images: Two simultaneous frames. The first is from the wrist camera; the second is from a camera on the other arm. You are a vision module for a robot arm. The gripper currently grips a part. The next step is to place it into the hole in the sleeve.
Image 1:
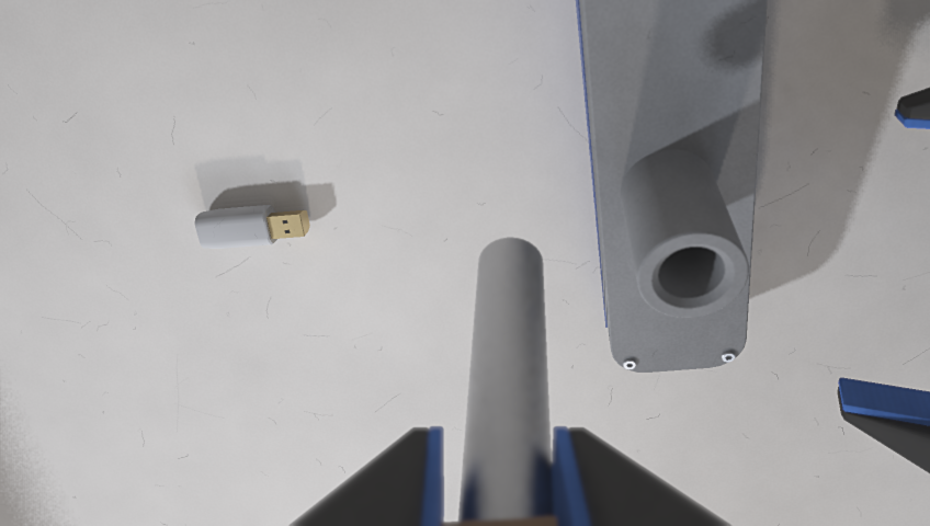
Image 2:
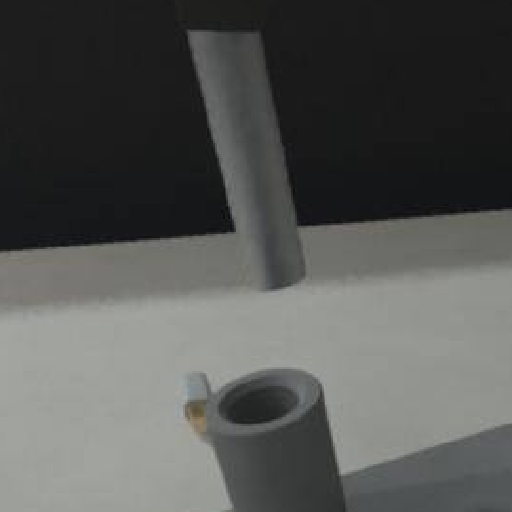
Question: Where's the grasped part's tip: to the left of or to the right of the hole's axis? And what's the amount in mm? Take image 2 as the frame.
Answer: 9.6 mm right
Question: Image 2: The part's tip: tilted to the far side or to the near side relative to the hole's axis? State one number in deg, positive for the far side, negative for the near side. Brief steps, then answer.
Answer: If it were straight, the part would be seen about 69° from end-on
It's seen about 68° from end-on
Its tail end leans 69 - 68 = 1° to the near side, so its tip points to the far side
So: 1
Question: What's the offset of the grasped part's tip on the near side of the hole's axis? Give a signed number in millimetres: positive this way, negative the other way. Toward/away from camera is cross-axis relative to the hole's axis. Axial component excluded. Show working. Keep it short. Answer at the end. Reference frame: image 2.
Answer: Image 2: tip at [277, 278], hole at [261, 399]
Image 1: tip at [510, 264], hole at [692, 277]
Let g be the gap along the axis, d the offset away from image 2's camera, and s the offset to the right in image 2
s ≈ 9.6 mm
In image 2 it looks 27.0 mm out along the axis: 0.87 g + 0.5 d - 0.02 s = 27.0
In image 1 it looks -35.5 mm across the axis (right is positive): -0.94 d + 0.33 s = -35.5
Solving: g = 7.6 mm, d = 41.1 mm
So: -41.1
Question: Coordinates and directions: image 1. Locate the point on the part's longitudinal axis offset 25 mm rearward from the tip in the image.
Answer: [509, 342]
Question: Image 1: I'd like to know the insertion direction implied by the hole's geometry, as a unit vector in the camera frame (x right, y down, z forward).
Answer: [0.07, -0.59, 0.80]
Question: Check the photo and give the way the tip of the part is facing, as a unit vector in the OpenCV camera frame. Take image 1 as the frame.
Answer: [0.06, -0.59, 0.80]
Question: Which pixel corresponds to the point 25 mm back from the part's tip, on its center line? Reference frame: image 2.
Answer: [254, 173]
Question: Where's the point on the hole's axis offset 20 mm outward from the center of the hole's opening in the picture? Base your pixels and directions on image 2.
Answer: [237, 309]
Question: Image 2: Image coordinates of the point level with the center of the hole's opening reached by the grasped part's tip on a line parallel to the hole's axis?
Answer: [284, 307]
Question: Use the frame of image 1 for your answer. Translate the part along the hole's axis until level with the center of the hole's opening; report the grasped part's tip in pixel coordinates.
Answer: [511, 243]
